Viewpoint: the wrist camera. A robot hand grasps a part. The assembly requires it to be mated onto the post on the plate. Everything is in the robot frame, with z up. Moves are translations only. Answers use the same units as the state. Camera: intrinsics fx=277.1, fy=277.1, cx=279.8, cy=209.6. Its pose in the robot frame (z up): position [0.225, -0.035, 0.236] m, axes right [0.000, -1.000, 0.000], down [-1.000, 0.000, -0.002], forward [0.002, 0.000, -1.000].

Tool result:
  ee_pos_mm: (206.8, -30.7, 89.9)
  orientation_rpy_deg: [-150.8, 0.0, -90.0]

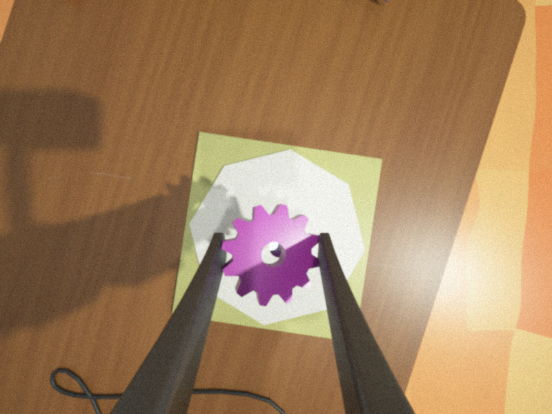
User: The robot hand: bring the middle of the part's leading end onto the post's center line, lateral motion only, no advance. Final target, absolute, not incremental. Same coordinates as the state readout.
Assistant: (206.1, -35.4, 89.9)

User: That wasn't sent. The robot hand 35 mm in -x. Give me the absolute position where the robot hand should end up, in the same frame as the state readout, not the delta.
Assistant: (171.8, -30.7, 89.9)
